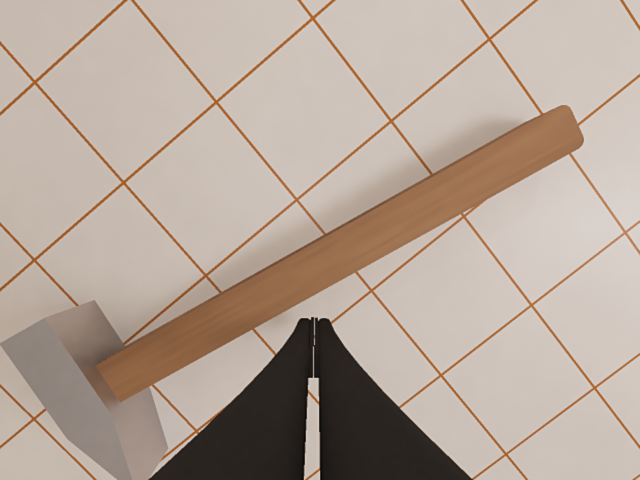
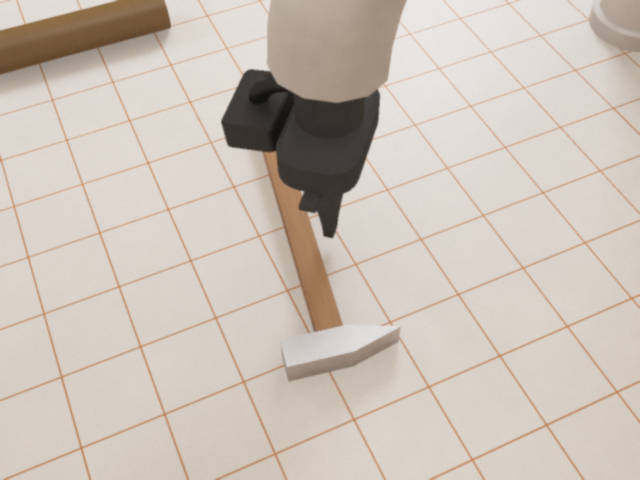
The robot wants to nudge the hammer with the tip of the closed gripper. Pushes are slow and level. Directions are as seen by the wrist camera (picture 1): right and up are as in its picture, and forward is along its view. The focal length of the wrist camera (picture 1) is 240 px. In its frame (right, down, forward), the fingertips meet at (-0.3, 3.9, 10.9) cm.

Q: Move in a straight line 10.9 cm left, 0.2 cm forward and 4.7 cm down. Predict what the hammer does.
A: It slides, and turns clockwise by about 30° (seen from above).

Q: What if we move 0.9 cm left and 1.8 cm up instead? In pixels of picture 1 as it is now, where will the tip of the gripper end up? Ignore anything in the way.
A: (293, 286)
